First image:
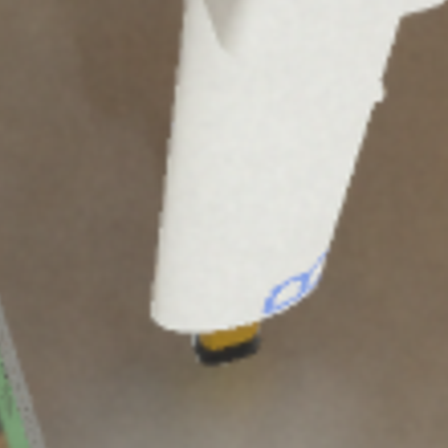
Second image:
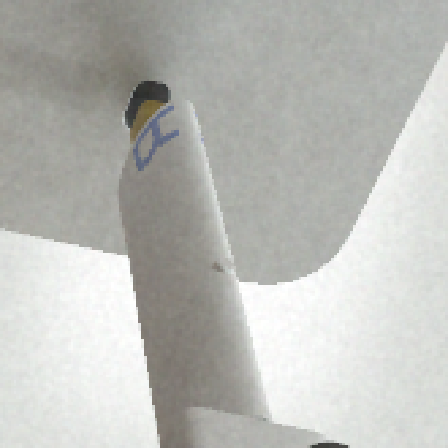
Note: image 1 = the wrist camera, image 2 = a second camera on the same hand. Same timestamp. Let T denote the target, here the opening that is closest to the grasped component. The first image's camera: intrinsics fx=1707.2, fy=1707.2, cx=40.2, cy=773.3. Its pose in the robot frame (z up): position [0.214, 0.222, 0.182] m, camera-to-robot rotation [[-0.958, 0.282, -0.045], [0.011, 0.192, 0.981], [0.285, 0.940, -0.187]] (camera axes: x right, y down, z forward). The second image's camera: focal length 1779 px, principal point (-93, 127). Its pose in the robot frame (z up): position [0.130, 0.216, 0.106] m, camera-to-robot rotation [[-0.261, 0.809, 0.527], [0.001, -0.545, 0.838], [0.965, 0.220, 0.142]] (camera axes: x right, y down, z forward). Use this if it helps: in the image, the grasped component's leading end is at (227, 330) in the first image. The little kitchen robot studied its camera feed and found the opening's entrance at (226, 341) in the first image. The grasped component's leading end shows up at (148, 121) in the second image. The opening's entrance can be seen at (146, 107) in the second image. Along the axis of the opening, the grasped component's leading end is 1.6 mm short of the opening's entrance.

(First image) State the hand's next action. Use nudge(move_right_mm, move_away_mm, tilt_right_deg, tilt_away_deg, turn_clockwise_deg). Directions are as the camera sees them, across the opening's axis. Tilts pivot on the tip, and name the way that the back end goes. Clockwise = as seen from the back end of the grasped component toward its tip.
nudge(0.1, 0.1, 0, 0, 0)
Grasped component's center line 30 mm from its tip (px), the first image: (291, 31)
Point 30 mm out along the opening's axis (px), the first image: (290, 52)
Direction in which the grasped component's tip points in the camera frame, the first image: [0.01, 0.19, 0.98]
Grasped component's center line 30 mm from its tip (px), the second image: (209, 413)
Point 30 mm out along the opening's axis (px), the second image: (206, 391)
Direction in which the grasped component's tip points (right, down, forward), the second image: [0.00, -0.55, 0.84]
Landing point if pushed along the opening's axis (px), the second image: (146, 108)
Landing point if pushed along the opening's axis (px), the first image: (224, 342)
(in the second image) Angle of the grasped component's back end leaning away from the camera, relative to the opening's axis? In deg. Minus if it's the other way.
0.0
